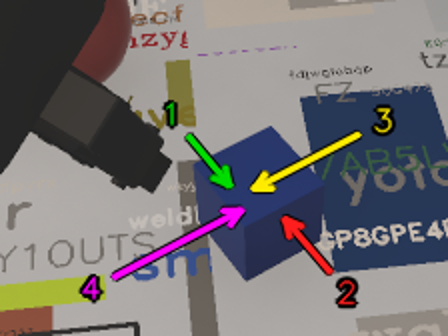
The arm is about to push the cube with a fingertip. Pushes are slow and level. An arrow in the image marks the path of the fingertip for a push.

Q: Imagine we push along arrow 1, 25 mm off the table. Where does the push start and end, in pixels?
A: From [189, 136] to [229, 185]

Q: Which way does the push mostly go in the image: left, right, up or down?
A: down

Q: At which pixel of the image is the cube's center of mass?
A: [258, 203]

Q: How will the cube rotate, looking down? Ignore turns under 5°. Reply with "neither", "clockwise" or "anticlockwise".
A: anticlockwise
